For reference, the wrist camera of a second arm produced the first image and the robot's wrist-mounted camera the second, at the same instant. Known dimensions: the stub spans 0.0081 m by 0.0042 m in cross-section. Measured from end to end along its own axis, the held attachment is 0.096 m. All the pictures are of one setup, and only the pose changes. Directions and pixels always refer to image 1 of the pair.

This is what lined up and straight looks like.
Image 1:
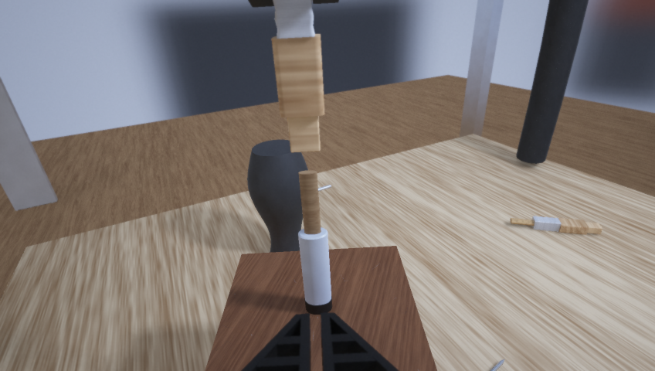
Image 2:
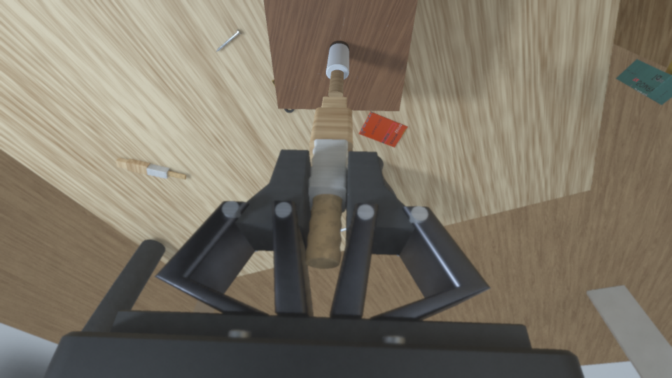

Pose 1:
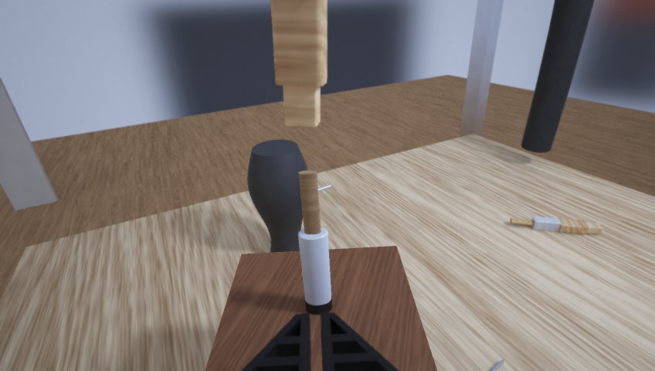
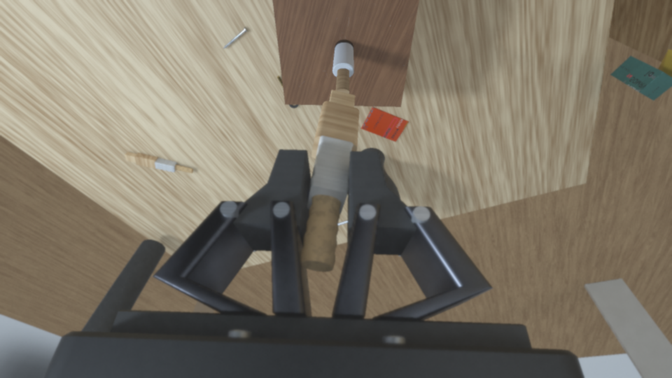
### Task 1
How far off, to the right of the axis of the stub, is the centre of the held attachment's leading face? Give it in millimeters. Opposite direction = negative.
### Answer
-0.4
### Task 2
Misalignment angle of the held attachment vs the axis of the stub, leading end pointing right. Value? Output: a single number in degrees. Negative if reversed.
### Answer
-3
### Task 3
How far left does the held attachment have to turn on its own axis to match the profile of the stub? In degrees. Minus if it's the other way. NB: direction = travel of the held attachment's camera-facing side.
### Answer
-12
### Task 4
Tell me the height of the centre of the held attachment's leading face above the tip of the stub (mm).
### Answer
24.0

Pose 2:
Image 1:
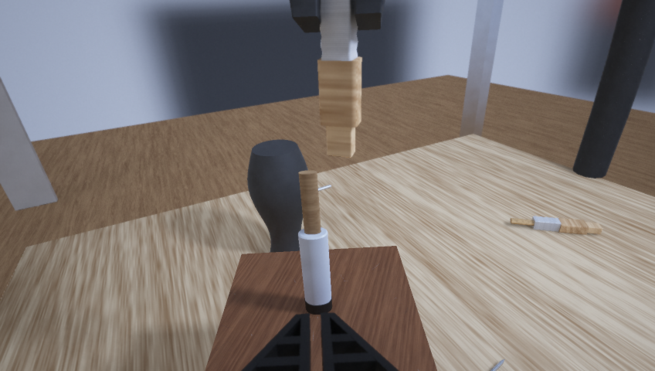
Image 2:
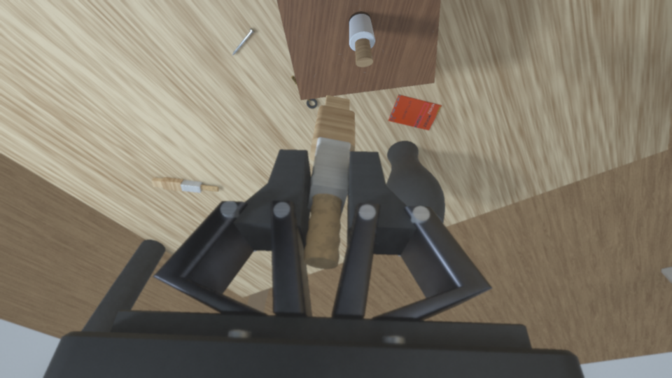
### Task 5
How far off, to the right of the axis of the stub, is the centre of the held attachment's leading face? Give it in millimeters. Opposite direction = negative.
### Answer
+15.9
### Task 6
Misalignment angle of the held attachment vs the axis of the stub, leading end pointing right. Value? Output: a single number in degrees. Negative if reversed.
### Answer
-1
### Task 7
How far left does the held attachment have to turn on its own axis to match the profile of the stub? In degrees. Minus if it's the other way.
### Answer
-19
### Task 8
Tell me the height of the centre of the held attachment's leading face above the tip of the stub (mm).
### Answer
0.2

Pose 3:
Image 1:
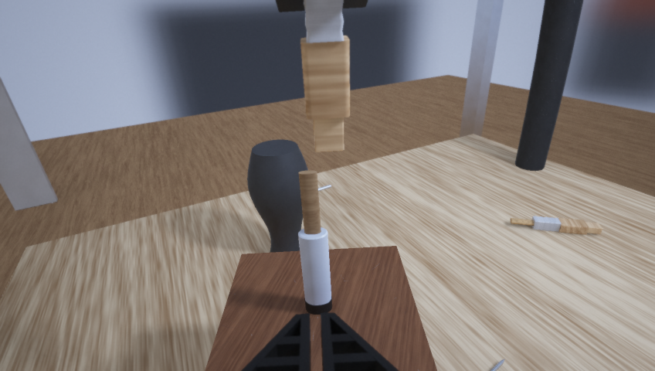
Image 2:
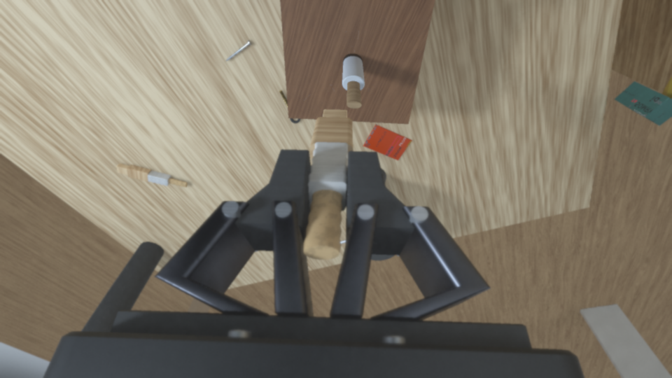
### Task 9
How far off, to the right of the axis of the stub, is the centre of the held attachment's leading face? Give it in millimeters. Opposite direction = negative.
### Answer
+10.0
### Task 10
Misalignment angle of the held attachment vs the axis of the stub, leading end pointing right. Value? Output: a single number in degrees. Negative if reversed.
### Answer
0
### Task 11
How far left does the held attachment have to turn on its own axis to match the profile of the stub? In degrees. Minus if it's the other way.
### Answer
+2
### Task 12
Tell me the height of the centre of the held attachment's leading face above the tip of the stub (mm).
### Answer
9.9
